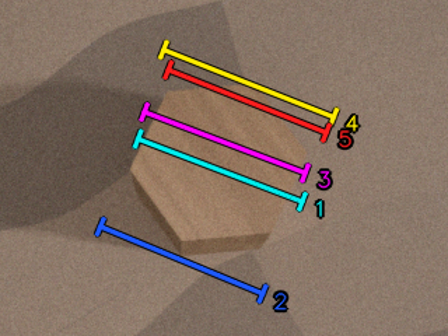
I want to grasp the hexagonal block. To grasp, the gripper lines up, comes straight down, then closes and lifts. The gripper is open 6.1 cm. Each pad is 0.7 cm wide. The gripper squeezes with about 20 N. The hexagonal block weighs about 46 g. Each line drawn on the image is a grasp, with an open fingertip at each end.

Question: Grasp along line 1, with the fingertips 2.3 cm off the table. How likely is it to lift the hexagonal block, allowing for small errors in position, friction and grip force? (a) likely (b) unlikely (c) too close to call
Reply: a
